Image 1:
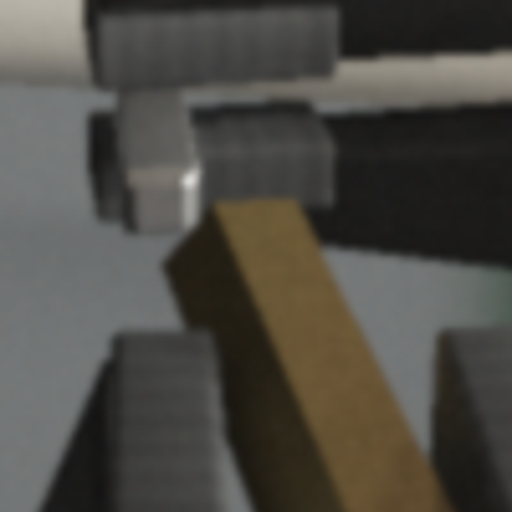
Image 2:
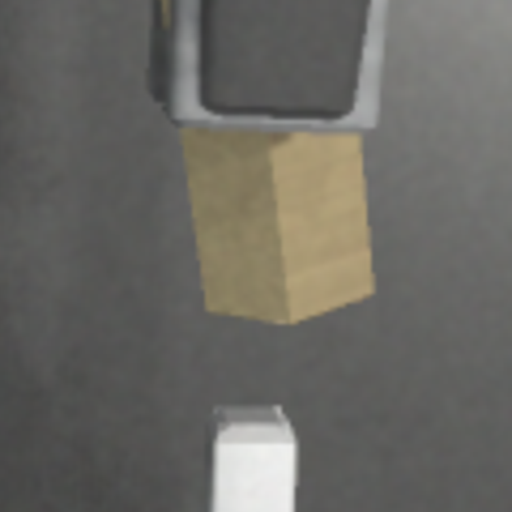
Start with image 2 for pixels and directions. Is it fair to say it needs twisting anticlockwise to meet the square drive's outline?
No
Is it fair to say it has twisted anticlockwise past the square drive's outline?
Yes
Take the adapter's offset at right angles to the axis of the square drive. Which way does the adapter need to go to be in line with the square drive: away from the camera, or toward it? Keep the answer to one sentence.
It needs to go away from the camera.
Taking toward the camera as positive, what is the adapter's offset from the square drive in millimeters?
5 mm
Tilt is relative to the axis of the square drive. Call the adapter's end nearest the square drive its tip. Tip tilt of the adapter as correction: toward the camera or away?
As correction, the tip should be tilted 11.8° toward the camera.
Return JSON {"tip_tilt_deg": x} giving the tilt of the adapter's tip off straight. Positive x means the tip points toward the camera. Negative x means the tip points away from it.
{"tip_tilt_deg": -11.8}
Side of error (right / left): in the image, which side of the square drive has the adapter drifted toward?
Right
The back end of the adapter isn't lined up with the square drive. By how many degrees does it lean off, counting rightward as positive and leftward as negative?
-8.4°
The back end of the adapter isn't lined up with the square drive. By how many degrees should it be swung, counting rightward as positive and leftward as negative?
+8.4°
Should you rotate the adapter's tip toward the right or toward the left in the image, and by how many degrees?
Toward the left, 8.4°
